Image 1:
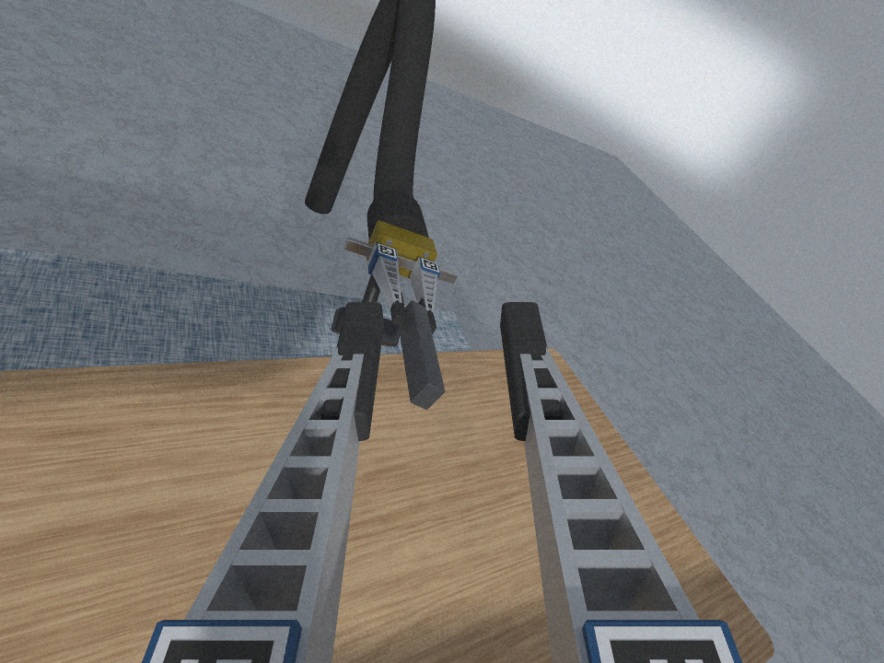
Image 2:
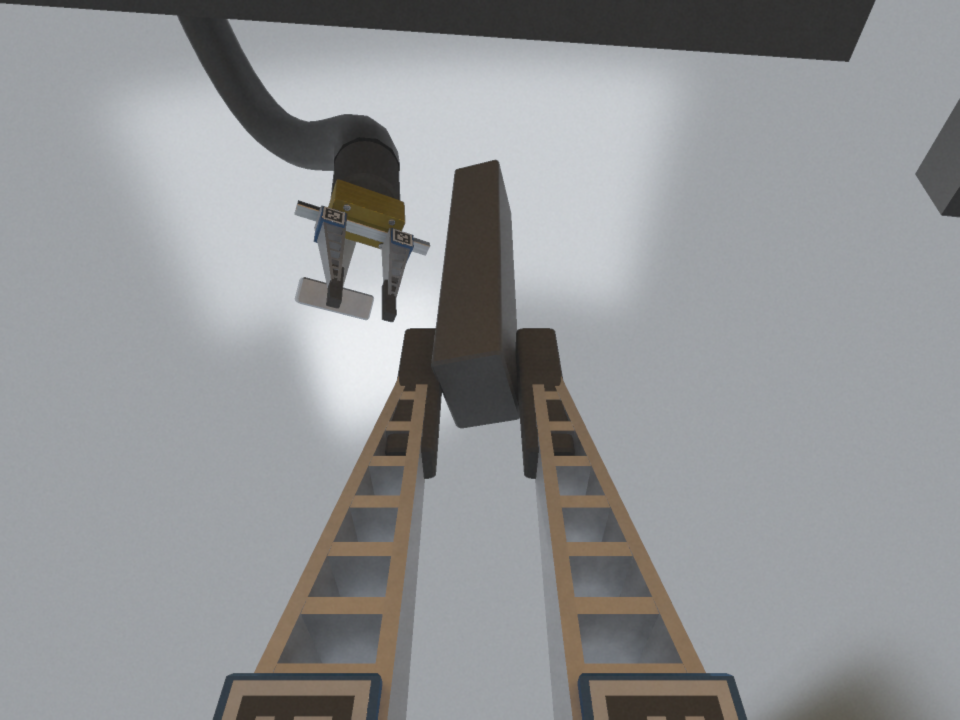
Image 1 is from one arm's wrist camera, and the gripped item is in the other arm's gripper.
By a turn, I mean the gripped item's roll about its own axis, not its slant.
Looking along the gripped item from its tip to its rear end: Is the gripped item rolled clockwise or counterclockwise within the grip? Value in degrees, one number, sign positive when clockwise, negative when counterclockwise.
14
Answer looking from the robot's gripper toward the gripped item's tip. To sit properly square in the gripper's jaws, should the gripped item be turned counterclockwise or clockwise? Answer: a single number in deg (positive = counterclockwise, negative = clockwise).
-14
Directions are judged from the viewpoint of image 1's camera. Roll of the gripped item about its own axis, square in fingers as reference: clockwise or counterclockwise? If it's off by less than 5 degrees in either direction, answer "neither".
Clockwise
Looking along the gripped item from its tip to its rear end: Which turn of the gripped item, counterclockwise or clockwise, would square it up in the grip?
Counterclockwise
